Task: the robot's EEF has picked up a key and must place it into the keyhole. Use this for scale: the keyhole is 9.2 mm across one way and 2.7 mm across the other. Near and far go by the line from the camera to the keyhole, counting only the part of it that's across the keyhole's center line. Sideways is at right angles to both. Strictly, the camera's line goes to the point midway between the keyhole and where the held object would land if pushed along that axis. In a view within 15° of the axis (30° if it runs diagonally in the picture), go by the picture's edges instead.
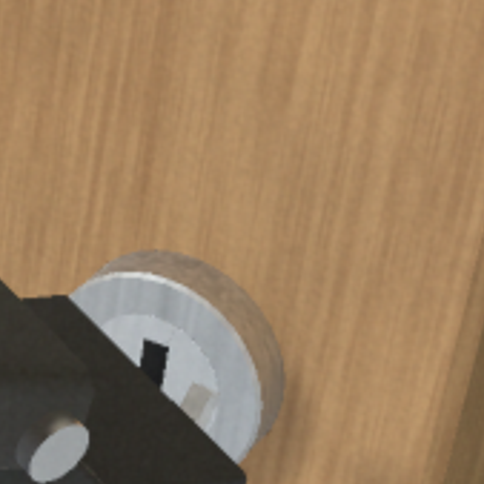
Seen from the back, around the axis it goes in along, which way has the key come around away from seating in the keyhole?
Clockwise
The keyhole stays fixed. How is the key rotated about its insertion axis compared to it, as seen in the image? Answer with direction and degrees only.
clockwise 9 degrees
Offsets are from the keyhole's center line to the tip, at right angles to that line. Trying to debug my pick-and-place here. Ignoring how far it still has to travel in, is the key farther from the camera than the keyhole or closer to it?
Closer
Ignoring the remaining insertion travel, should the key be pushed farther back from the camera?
Yes.
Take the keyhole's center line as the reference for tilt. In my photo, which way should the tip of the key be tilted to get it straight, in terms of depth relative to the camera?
Toward the camera
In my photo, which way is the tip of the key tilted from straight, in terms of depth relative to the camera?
Away from the camera
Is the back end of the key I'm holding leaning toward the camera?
Yes.
